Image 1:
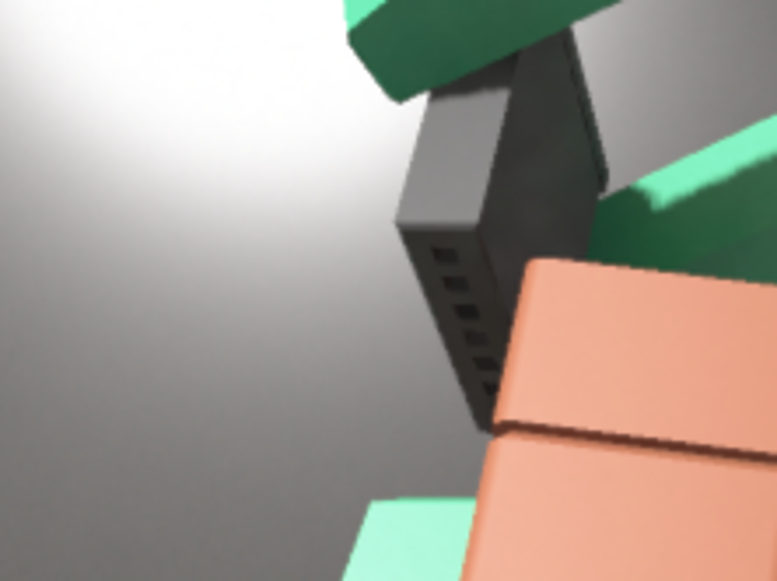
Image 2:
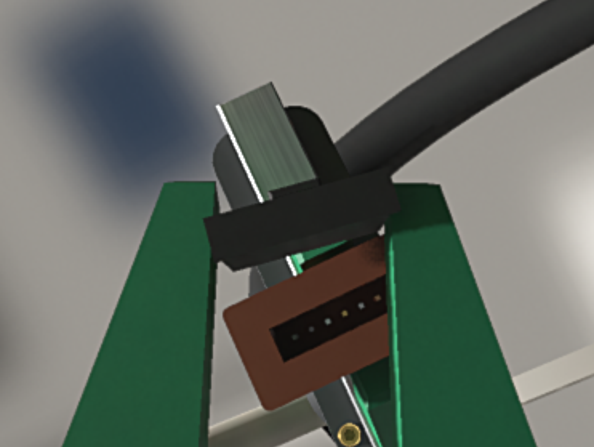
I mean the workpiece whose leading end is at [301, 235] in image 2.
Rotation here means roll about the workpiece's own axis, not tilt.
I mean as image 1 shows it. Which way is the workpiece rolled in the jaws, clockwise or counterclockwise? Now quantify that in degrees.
Clockwise, 16°
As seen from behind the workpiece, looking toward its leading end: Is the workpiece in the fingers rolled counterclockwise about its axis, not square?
Yes
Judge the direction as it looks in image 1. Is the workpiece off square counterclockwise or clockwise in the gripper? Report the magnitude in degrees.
Clockwise, 16°
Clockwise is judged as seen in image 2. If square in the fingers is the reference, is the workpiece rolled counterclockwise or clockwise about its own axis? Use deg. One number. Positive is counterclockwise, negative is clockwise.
16
